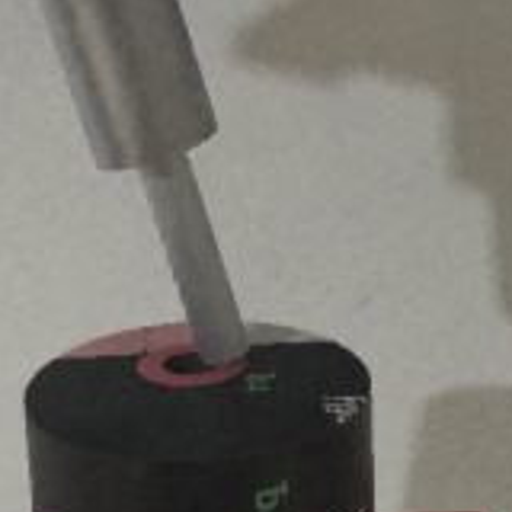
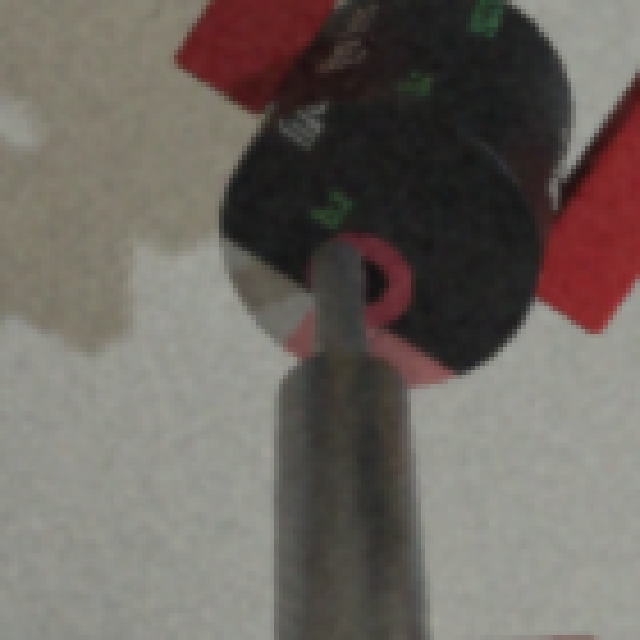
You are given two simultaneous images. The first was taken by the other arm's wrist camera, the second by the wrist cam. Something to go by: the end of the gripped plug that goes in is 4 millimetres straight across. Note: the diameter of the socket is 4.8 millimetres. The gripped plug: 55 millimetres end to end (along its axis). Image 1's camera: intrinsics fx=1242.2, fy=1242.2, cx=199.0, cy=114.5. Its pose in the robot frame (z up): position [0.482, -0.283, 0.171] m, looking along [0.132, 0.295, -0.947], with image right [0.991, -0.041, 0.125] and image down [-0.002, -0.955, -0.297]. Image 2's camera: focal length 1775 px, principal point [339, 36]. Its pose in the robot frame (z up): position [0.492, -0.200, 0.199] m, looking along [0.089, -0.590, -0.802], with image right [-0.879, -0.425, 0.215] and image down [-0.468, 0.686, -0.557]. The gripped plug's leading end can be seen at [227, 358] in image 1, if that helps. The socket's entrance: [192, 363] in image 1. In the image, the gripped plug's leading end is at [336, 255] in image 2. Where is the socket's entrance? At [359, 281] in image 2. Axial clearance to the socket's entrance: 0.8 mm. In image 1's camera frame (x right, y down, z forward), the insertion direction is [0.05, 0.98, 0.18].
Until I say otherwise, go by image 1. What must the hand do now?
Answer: Swing the gripped plug's back end 14° right and 2° farther from the camera, pivoting on its tip. Shift the gripped plug 3 mm left and 1 mm farther from the camera. Then push it straight in.
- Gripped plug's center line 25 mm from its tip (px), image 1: [127, 58]
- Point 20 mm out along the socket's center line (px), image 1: [178, 116]
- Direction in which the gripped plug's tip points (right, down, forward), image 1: [0.30, 0.93, 0.22]
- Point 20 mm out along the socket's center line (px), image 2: [303, 423]
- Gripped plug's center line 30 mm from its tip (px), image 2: [348, 522]
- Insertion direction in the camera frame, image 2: [0.21, -0.39, 0.90]
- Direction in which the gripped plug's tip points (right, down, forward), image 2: [-0.03, -0.48, 0.88]
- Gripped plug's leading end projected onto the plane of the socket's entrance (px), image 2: [339, 250]
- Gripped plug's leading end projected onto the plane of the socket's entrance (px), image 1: [228, 368]
